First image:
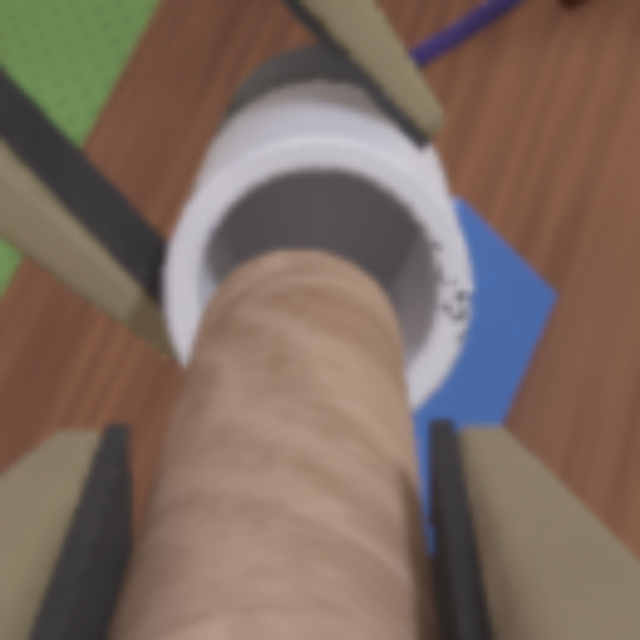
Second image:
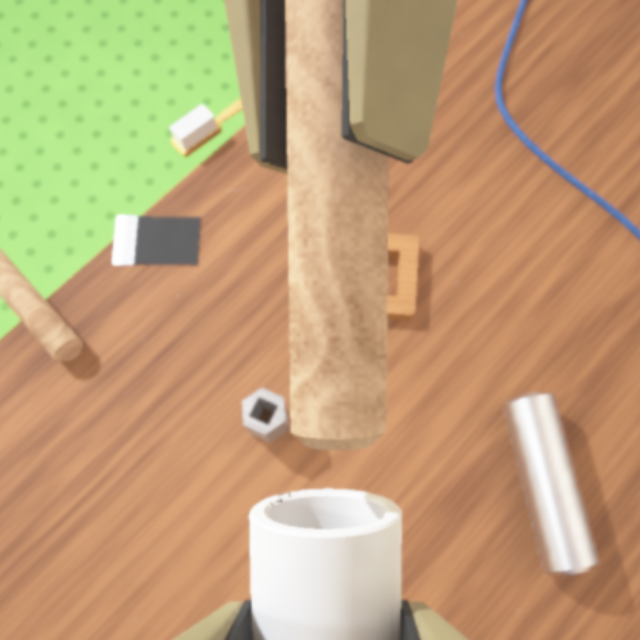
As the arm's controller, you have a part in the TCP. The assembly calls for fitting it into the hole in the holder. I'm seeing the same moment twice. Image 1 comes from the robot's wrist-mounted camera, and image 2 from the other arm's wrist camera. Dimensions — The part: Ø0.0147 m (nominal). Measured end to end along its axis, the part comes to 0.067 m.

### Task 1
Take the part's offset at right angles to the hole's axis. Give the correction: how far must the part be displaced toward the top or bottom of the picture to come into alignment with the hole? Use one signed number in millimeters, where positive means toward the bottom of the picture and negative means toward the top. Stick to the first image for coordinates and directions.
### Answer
-2 mm
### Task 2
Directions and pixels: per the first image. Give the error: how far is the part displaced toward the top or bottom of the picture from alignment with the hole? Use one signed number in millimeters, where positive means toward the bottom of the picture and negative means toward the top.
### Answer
+2 mm
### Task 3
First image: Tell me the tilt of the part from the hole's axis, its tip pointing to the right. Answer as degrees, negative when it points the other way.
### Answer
0.0
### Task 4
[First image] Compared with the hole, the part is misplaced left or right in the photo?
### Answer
Left
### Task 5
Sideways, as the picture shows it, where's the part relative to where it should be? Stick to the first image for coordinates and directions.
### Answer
Too far left
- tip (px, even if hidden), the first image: (298, 348)
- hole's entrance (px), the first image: (317, 292)
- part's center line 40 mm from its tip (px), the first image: (282, 560)
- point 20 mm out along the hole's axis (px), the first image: (314, 364)
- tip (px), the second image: (338, 443)
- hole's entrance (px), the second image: (326, 508)
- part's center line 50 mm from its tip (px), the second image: (338, 101)
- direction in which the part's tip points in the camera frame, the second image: [0.00, 0.99, 0.12]
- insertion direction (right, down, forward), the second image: [0.00, 0.99, 0.12]
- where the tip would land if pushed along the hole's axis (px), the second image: (338, 508)
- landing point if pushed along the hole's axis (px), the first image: (301, 312)
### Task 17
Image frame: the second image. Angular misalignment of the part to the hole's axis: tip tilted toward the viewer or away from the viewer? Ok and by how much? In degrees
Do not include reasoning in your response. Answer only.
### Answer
0.0°
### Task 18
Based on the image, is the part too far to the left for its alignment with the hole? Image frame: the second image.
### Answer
No
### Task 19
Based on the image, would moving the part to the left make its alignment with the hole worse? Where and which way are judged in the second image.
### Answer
No
